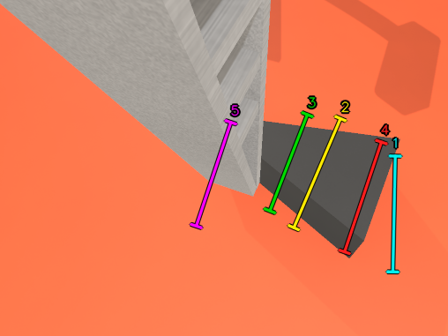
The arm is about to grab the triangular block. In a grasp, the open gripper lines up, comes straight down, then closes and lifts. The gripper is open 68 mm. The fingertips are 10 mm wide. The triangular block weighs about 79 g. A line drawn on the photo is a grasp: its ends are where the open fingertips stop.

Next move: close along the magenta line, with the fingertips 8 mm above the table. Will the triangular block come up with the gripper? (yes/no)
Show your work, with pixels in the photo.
Open fingertips: [196, 226] and [230, 122]
Way in: clear.
The fingers overlap it by 21 mm from their tips.
Width at the pads: 7 mm
Once gripped, the pads press on it about 15° from head-on.
Weight: about 79 g
Center of mass: [314, 173], 57 mm horizontally from the middle of where it's gripped
The pads can hold that.
Answer: yes
